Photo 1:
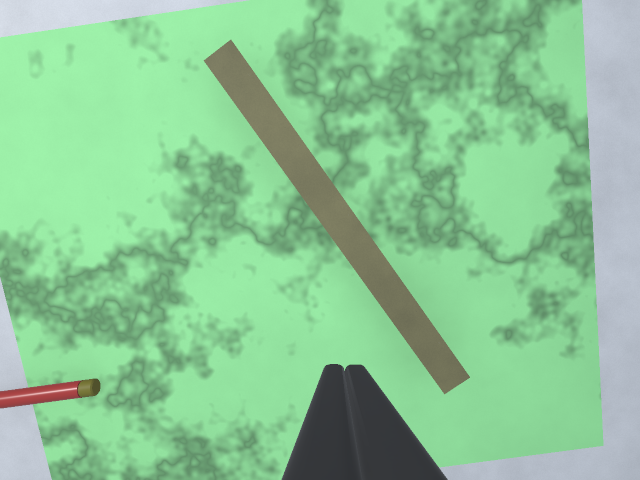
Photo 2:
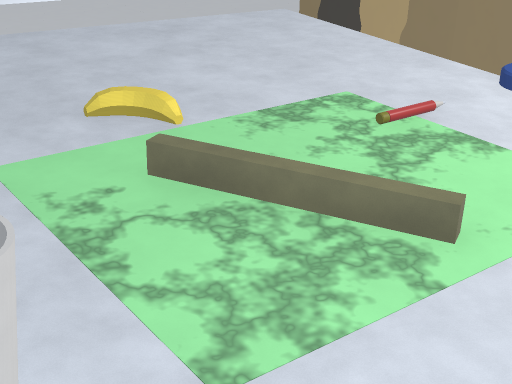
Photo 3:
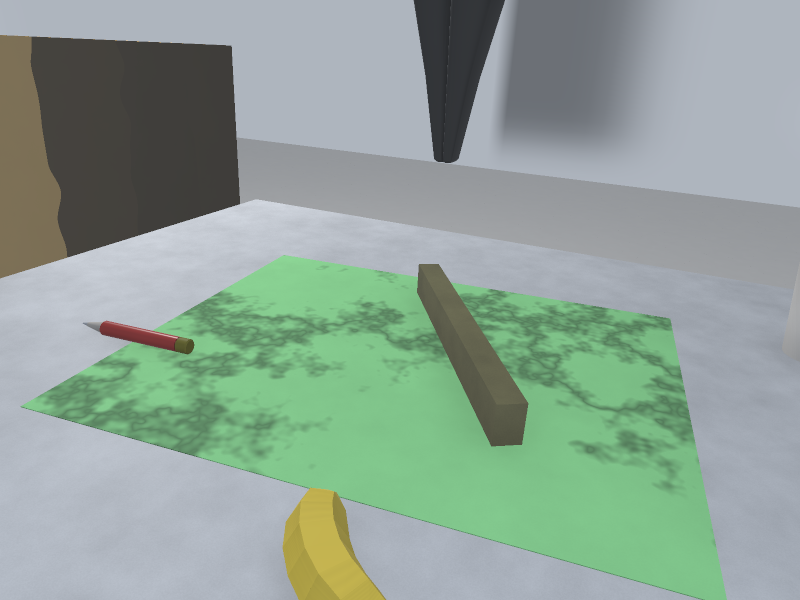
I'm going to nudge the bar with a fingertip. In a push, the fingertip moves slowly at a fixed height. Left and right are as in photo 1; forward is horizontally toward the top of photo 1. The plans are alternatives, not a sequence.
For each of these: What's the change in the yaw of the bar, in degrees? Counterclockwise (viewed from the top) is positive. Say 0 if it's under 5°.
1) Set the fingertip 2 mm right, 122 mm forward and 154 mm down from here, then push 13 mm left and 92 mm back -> 19
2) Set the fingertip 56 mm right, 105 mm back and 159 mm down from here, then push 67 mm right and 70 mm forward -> 21
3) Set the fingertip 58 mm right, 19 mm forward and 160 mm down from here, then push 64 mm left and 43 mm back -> -28
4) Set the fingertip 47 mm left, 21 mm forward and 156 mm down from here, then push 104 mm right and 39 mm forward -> -30
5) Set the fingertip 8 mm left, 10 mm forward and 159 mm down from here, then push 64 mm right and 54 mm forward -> 31
